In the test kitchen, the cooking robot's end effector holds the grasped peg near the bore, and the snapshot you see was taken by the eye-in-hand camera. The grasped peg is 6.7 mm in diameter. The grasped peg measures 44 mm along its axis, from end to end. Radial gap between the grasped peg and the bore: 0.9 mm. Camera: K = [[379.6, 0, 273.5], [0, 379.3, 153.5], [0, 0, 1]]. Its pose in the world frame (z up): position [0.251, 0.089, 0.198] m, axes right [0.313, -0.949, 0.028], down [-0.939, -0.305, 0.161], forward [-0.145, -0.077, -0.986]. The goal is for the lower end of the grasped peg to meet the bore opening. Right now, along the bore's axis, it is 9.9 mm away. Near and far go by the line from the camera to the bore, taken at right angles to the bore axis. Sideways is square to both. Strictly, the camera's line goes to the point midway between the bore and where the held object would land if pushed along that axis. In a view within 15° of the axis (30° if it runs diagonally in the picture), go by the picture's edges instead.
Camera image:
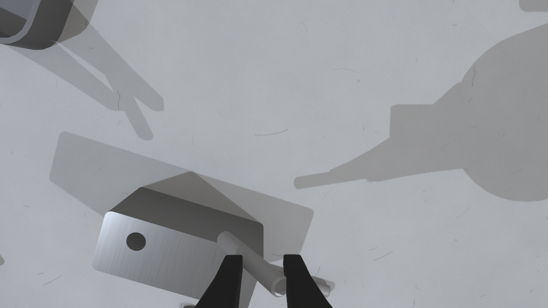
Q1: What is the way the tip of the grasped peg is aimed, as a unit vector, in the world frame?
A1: [-0.14, 0.46, -0.88]
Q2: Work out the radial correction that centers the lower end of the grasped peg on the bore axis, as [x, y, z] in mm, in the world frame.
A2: [-16.8, 35.2, 0.0]
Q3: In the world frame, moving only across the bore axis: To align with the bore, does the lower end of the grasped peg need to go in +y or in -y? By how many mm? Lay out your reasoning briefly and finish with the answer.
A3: Move right ≈ -31.0 mm, along [-0.21, -0.98, 0.00]
Move away from the camera ≈ 23.7 mm, along [-0.98, 0.21, 0.00]
y: -31.0 × -0.98 + 23.7 × 0.21 = 35.4 mm
So: +y, 35.4 mm
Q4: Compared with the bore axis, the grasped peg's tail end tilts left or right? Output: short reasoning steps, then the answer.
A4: Tip at (224, 238)
30 mm back along its center line: (259, 268)
If it were straight, that would be at (214, 273)
The difference has a component of 37.7 px right
At about 2.98 px/mm, that's 37.7 / 2.98 = 12.7 mm
Its tail end leans asin(12.7 / 30) = 25° that way, so its tip points left
So: right
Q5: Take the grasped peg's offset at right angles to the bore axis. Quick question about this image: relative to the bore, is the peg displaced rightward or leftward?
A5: It's displaced rightward.
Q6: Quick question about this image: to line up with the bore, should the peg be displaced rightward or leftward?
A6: It should be displaced leftward.
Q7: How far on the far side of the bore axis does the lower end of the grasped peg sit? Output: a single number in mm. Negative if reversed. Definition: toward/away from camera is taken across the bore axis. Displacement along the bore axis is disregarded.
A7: -23.7
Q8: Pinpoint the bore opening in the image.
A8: (136, 241)
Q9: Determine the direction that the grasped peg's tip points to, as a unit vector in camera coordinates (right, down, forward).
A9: [-0.51, -0.15, 0.85]
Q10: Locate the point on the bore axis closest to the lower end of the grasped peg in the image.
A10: (127, 251)
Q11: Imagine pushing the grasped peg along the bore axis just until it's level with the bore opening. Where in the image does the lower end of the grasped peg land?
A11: (226, 229)
